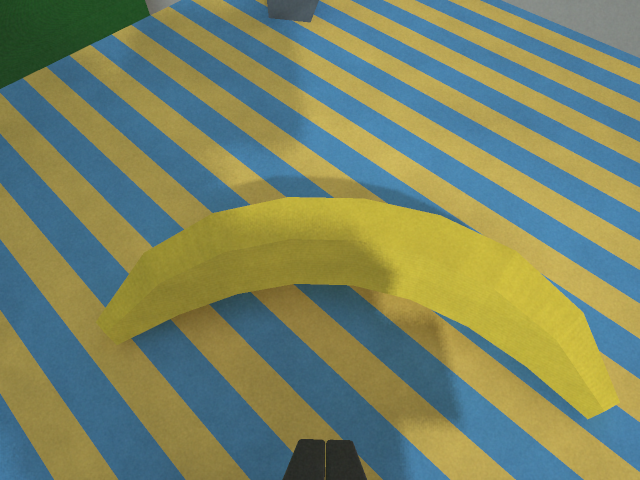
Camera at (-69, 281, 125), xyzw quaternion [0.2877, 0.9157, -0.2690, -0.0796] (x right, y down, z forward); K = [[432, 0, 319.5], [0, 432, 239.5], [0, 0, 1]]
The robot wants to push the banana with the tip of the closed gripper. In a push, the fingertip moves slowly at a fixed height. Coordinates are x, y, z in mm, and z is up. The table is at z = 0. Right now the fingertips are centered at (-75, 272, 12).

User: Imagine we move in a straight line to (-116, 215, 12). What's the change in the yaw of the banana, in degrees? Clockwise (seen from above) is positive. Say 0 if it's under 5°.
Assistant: 18
